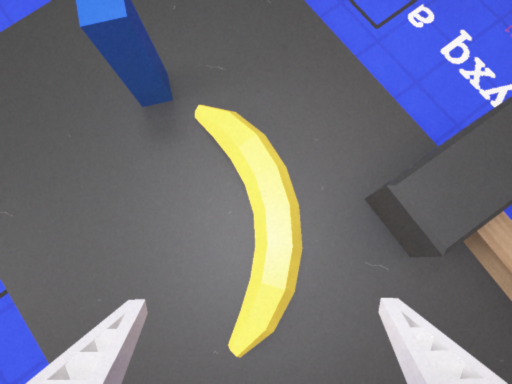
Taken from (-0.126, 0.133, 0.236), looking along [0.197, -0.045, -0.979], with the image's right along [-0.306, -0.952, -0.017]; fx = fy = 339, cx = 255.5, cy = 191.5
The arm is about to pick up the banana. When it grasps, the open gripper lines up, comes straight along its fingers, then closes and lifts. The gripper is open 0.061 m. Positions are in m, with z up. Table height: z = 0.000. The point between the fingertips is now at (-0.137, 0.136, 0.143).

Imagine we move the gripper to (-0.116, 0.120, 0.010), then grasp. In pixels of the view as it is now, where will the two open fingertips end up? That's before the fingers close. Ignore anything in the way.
(229, 241) and (322, 241)

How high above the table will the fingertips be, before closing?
0.010 m

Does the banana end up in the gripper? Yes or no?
Yes
